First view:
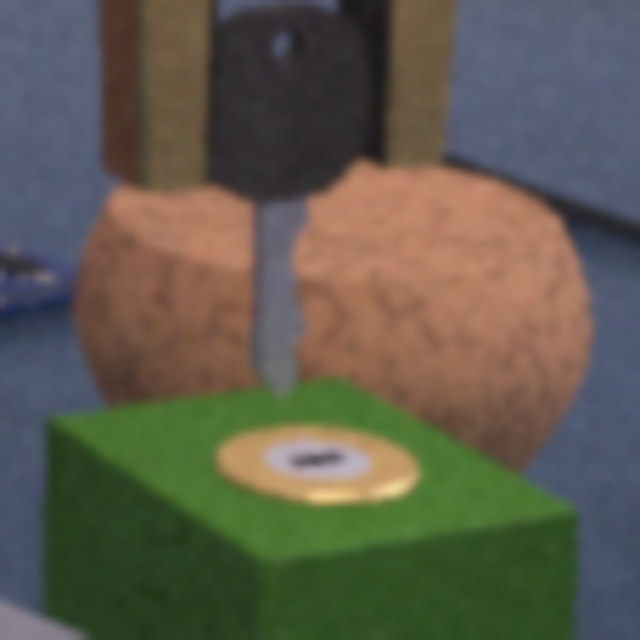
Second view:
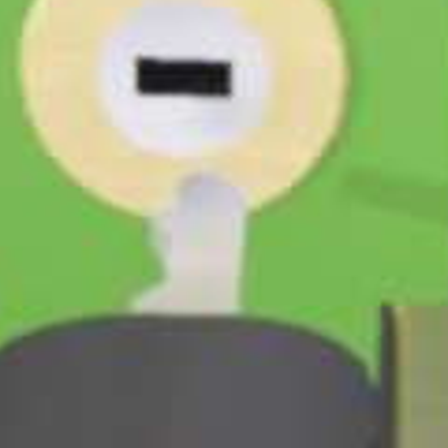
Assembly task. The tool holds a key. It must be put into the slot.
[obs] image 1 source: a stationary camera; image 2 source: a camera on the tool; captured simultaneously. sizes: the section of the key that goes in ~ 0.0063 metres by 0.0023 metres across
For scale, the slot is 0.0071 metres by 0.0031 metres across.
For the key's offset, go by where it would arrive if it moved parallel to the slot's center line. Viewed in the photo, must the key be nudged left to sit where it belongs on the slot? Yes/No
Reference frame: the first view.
No
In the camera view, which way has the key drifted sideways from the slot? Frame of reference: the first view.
To the left
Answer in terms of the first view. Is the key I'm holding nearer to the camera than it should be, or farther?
It's farther than it should be.
